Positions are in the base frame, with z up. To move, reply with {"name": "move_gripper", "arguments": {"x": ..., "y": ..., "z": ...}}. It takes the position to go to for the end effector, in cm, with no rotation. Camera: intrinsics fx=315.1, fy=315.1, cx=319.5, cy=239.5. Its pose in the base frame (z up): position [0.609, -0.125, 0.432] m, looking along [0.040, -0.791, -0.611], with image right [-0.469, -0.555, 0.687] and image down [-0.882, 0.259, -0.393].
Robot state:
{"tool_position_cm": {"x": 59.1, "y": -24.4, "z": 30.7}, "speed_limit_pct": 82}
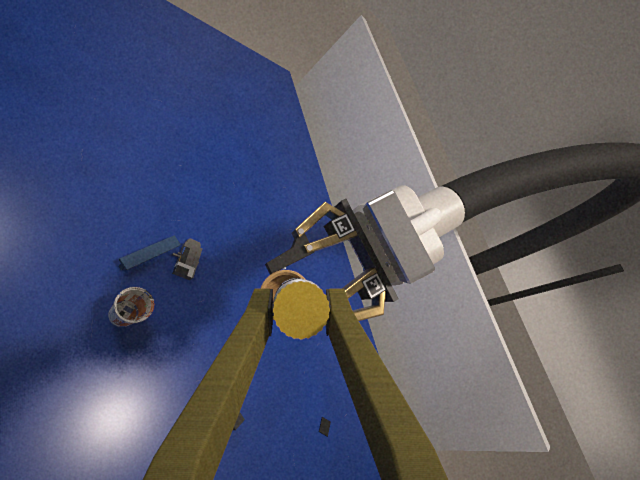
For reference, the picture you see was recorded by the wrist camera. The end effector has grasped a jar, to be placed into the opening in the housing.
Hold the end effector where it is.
{"name": "move_gripper", "arguments": {"x": 59.1, "y": -24.4, "z": 30.7}}

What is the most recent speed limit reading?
82%

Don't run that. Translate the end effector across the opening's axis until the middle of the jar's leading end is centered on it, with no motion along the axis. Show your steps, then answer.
Now at {"x": 59.1, "y": -24.4, "z": 30.7}
Move by {"x": 0.4, "y": 0.4, "z": -0.4}
x: 59.1 + 0.4 = 59.5
y: -24.4 + 0.4 = -24.0
z: 30.7 - 0.4 = 30.3
Answer: {"name": "move_gripper", "arguments": {"x": 59.5, "y": -24.0, "z": 30.3}}
